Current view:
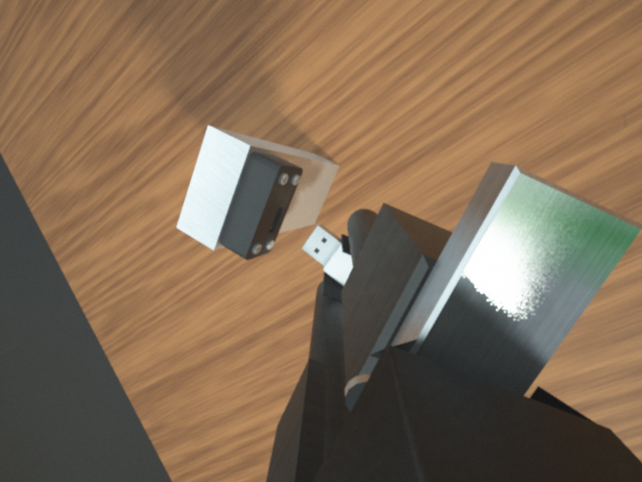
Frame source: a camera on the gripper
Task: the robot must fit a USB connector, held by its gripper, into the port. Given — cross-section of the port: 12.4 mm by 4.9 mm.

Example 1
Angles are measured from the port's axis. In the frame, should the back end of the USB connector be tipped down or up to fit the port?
up
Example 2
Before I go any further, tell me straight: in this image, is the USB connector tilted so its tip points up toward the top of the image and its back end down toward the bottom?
Yes
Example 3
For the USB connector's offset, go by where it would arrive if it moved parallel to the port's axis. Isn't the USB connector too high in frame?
Yes
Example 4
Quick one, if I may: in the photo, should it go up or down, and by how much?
Down, 1.2 mm
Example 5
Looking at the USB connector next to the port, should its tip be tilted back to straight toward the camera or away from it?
Its tip should be tilted back away from the camera.
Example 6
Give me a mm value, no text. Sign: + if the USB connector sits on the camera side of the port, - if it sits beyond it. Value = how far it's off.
9.6
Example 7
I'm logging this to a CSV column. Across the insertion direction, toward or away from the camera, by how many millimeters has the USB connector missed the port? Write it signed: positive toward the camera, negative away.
9.6
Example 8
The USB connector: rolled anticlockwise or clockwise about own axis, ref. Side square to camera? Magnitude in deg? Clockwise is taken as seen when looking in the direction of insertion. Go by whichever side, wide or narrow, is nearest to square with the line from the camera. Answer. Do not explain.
Anticlockwise, 20°
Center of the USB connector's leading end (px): (310, 235)
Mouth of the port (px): (276, 220)
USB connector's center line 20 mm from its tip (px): (350, 266)
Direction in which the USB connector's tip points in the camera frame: [-0.79, -0.60, 0.11]
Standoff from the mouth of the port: 20.6 mm
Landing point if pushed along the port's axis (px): (269, 213)
